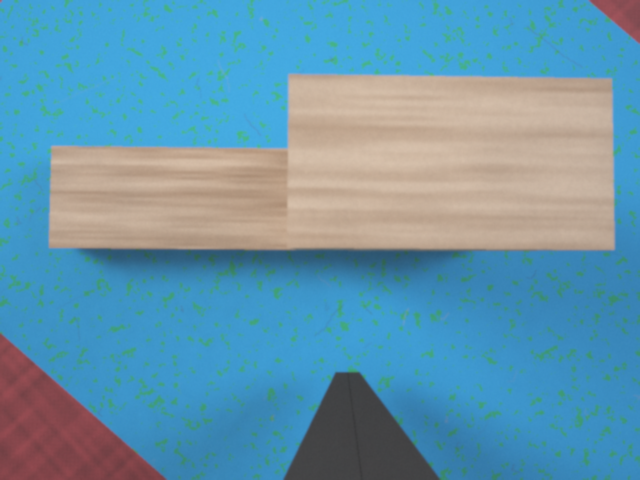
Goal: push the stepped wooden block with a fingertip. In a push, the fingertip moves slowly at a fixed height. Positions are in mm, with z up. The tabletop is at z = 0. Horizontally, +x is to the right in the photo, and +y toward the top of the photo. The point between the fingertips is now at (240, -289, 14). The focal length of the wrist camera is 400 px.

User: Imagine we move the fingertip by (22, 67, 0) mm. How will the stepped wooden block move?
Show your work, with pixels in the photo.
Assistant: The push goes from (346, 378) to (410, 185).
In the photo, it goes mostly up.
The center of mass is at (355, 192). Projected to the push's height, it's at (350, 199).
The push's line passes right of the center of mass.
Pushing up, right of the center of mass, turns it counterclockwise.
Answer: It slides, and turns counterclockwise by about 15° (seen from above).

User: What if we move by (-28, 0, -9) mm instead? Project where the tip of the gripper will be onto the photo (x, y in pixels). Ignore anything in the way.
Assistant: (267, 371)

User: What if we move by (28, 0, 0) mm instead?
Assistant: (428, 378)
